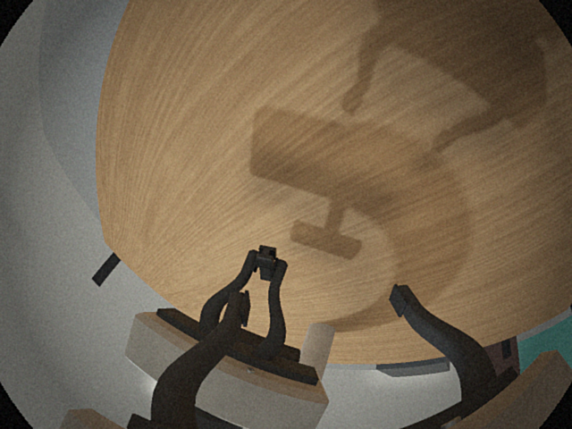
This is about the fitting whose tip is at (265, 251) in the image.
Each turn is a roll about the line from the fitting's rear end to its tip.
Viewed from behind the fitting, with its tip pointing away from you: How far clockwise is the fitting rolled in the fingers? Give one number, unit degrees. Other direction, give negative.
9
